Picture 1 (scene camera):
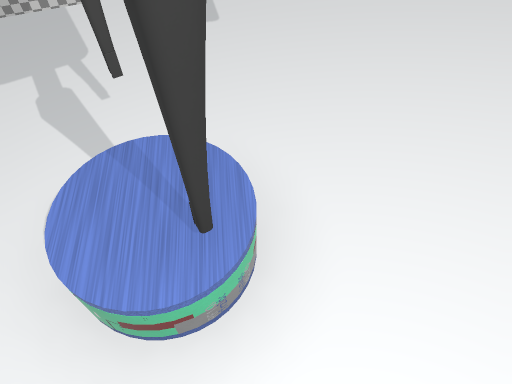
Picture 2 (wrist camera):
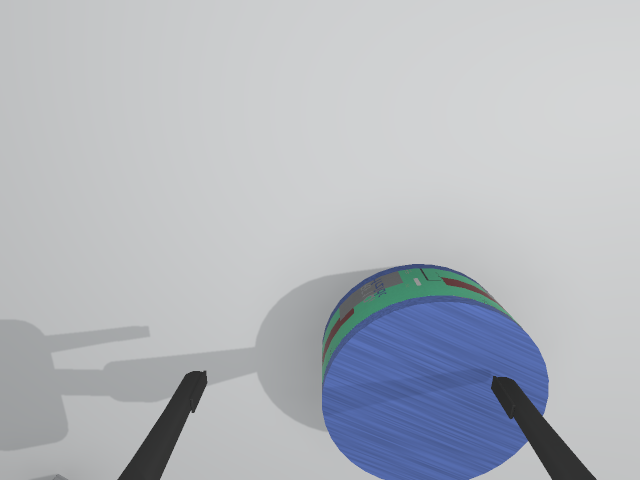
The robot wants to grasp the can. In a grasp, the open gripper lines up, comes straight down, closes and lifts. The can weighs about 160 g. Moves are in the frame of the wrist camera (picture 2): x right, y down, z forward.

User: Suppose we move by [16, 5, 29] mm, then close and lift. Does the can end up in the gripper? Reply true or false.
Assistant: false

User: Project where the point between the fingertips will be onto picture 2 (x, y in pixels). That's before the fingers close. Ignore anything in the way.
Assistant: [381, 367]

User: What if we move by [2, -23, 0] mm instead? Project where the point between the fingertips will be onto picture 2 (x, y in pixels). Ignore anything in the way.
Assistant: [354, 314]

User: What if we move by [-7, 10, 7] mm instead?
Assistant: [328, 398]

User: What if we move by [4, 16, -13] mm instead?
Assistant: [364, 445]
